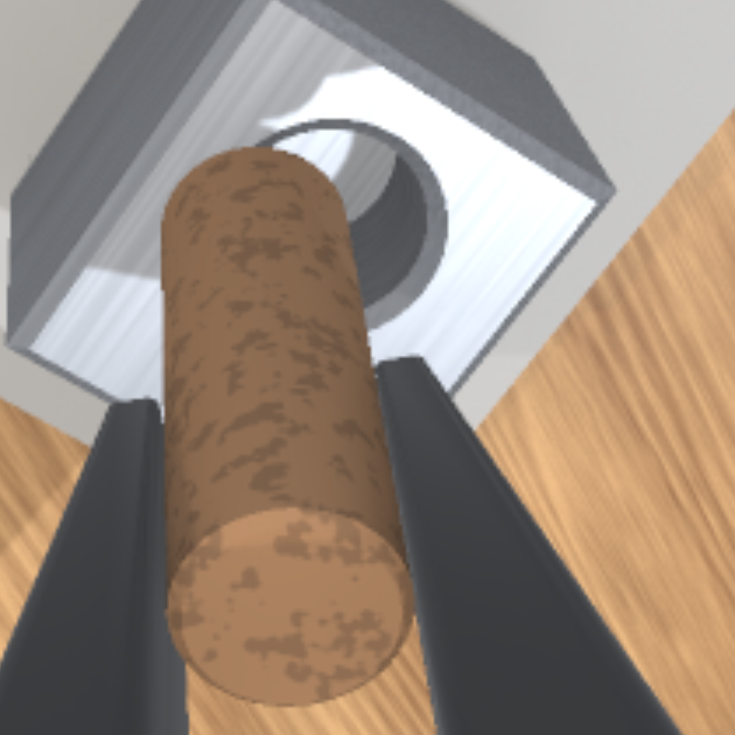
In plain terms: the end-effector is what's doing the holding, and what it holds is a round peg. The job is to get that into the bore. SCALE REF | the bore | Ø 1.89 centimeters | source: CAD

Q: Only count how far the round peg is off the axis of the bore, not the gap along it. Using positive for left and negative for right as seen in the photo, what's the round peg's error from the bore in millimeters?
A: +6.4 mm

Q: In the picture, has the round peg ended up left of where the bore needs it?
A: Yes

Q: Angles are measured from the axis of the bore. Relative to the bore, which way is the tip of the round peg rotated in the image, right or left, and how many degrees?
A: Right, 3 degrees

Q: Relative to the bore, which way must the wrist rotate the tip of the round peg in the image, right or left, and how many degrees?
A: Left, 3 degrees

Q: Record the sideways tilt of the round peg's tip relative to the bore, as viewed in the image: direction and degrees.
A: Right, 3°

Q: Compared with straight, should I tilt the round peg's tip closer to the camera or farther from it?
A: Farther from the camera.

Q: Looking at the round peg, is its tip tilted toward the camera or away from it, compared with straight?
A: toward

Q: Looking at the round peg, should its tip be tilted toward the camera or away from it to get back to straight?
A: away

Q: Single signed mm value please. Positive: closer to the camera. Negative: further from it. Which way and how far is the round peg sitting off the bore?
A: 3.6

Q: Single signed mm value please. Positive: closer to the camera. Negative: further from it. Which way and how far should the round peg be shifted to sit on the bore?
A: -3.6
